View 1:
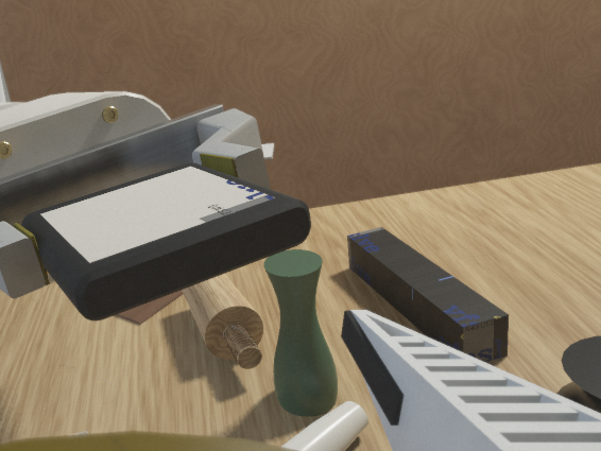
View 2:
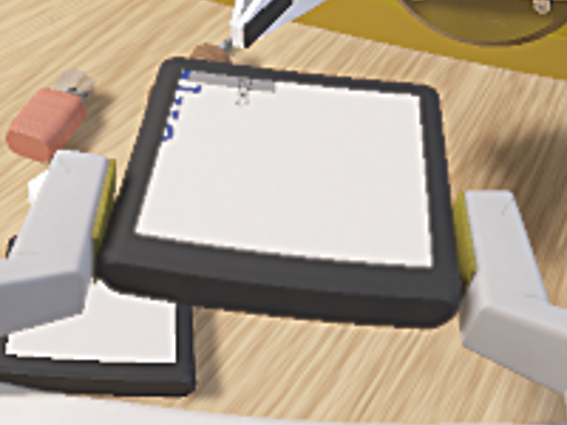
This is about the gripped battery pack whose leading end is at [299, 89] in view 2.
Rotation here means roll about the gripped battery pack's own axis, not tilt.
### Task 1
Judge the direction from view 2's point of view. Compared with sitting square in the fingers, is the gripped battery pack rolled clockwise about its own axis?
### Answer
No
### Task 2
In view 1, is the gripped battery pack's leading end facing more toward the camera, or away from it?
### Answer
Toward
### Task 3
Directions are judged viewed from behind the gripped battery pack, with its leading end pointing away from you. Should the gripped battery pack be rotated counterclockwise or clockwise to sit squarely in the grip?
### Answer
Clockwise
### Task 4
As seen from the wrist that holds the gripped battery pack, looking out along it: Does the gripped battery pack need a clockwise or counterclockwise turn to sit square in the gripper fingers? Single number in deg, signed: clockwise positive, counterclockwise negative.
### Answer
2
